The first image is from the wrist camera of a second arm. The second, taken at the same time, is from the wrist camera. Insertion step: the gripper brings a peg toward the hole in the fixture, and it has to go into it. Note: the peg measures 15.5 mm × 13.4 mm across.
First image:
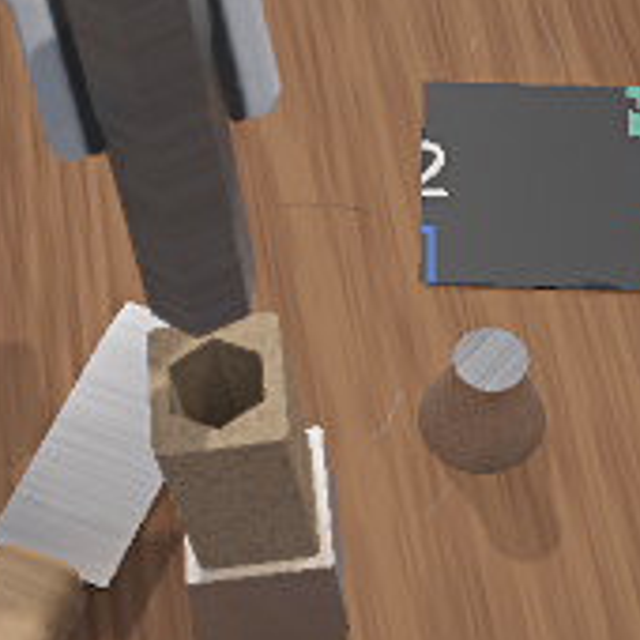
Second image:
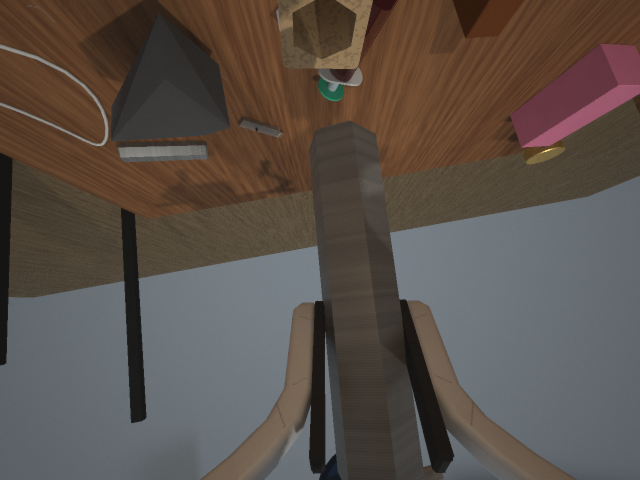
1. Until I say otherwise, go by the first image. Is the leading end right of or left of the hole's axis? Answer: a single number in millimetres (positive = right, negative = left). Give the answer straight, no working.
2.2
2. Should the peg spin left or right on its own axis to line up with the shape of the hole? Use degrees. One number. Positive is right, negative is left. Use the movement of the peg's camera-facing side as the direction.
9
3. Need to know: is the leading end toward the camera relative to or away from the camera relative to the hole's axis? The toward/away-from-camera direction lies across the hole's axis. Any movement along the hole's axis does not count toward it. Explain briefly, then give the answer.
The first image: leading end at (204, 295), hole at (215, 382)
The second image: leading end at (340, 138), hole at (323, 30)
Let g be the gap along the axis, d the offset away from the first image's camera, and s the offset to the right in the first image
s ≈ 2.2 mm
In the first image it looks 11.5 mm out along the axis: 0.56 g + 0.83 d - 0.01 s = 11.5
In the second image it looks 19.7 mm out along the axis: 0.67 g - 0.74 d - 0.06 s = 19.7
Solving: g = 25.7 mm, d = -3.5 mm
=> toward
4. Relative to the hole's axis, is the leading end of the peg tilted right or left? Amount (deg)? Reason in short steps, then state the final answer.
Leading end at (204, 295)
50 mm back along its center line: (144, 35)
If it were straight, that would be at (124, 37)
The difference has a component of 19.7 px right
At about 9.02 px/mm, that's 19.7 / 9.02 = 2.2 mm
Its rear end leans asin(2.2 / 50) = 3° that way, so its leading end points left
=> left, 3°
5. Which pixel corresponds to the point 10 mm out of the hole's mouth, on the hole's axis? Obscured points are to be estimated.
(203, 345)
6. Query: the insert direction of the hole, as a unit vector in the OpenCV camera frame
[0.14, 0.44, 0.89]
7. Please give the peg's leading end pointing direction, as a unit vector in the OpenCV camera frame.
[0.10, 0.44, 0.89]
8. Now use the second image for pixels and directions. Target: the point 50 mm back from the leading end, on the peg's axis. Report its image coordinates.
(368, 376)
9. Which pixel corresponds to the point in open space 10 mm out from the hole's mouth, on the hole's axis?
(325, 67)
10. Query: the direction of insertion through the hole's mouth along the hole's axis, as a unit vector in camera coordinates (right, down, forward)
[-0.05, -0.98, 0.21]
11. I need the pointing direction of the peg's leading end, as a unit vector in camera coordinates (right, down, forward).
[-0.09, -0.98, 0.20]
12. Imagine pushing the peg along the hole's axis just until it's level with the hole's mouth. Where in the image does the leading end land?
(334, 42)
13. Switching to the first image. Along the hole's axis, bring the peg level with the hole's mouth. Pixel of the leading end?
(236, 397)
